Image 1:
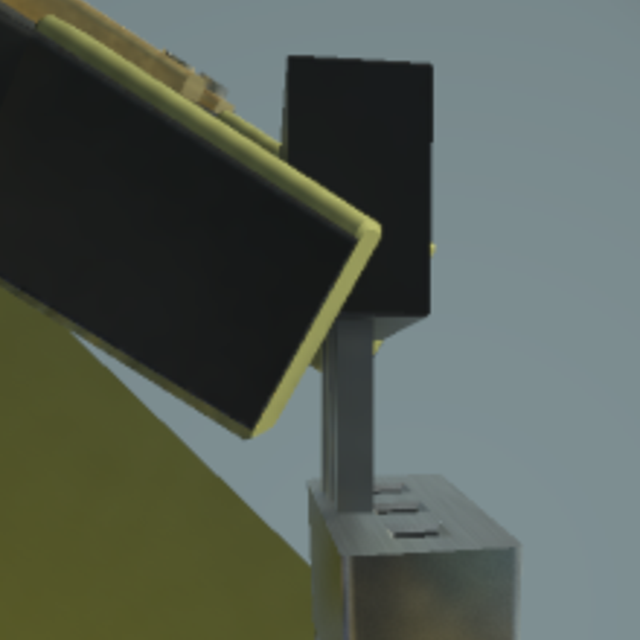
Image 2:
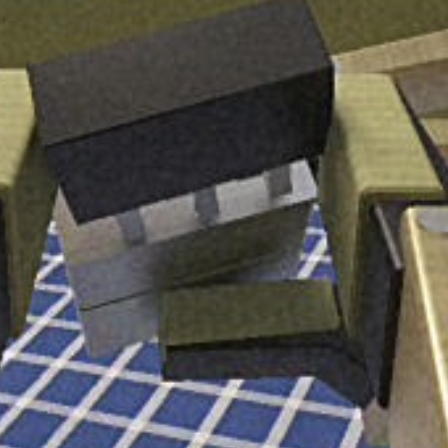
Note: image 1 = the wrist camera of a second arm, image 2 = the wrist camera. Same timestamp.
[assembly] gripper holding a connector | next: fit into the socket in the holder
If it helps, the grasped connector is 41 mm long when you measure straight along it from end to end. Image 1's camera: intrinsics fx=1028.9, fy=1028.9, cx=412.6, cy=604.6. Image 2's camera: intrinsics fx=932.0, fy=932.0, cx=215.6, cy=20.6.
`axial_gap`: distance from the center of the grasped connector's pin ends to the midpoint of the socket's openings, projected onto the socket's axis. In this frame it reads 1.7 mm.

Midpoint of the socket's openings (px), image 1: (399,507)
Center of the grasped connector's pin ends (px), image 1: (344,500)
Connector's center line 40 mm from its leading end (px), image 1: (344,121)
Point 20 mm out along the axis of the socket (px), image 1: (396,330)
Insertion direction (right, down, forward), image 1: [0.01, 0.95, 0.30]
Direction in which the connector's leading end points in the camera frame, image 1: [-0.01, 0.98, 0.19]
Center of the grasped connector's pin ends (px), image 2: (206,207)
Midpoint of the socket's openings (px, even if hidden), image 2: (180,180)
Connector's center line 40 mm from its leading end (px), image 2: (177,67)
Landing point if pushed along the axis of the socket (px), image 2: (206,212)
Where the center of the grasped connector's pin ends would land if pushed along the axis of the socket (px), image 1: (345,514)
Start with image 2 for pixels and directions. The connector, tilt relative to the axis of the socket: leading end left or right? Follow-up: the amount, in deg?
Right, 6 degrees
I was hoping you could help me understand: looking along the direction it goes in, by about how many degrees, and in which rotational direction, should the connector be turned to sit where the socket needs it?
2° counterclockwise
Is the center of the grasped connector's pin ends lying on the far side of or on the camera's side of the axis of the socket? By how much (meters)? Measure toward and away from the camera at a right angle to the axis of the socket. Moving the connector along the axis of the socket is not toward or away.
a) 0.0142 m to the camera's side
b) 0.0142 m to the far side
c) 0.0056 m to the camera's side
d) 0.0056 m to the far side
c
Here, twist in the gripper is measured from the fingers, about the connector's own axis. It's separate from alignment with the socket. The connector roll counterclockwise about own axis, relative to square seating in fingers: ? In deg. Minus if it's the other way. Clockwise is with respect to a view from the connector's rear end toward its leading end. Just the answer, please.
15
